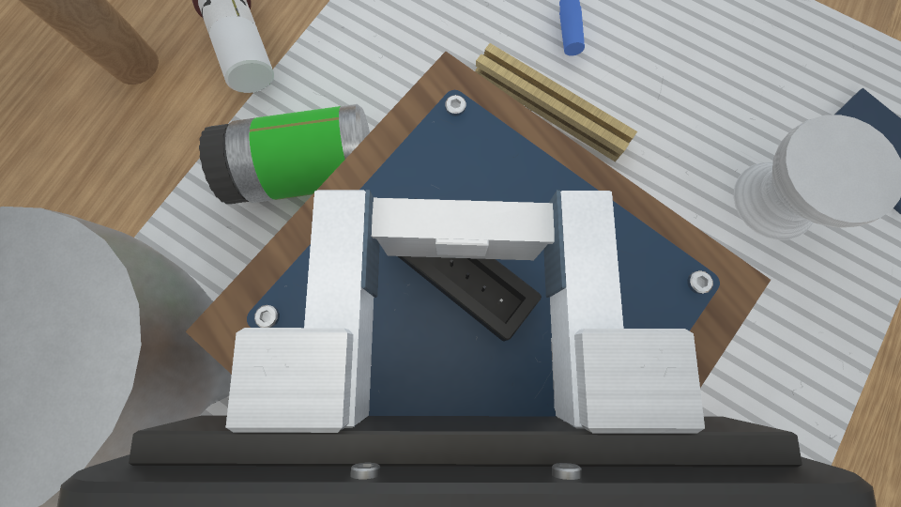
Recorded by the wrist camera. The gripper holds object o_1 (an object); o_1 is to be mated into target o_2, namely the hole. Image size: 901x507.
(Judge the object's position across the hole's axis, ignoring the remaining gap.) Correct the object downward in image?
Yes
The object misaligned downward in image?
No
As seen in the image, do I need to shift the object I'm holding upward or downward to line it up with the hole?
downward
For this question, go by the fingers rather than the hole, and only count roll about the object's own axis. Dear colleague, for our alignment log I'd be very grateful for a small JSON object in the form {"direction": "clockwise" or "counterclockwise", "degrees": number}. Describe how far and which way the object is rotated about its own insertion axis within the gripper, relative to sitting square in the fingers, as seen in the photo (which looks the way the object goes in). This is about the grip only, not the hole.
{"direction": "clockwise", "degrees": 2}
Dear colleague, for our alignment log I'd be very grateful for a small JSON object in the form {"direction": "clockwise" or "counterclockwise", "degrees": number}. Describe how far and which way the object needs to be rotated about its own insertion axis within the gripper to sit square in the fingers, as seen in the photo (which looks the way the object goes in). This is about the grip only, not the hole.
{"direction": "counterclockwise", "degrees": 2}
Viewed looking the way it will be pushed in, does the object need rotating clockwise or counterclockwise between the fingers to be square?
counterclockwise
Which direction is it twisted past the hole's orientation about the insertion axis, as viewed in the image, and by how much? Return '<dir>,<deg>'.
counterclockwise,37
